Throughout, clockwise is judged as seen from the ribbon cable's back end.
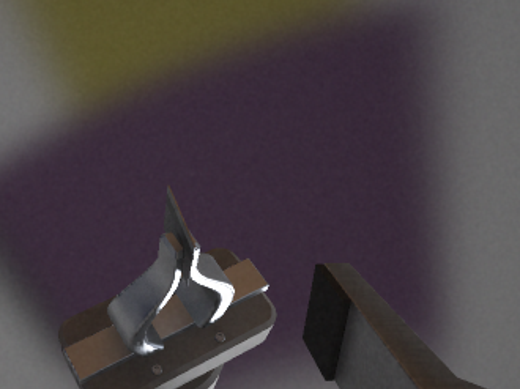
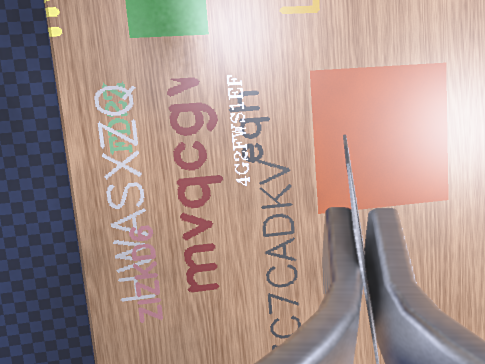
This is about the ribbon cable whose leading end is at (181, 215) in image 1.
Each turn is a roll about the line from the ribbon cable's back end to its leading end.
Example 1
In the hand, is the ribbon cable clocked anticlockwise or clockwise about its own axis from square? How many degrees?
Anticlockwise, 12 degrees
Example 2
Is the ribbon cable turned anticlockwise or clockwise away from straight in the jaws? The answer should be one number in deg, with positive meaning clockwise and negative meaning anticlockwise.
-12
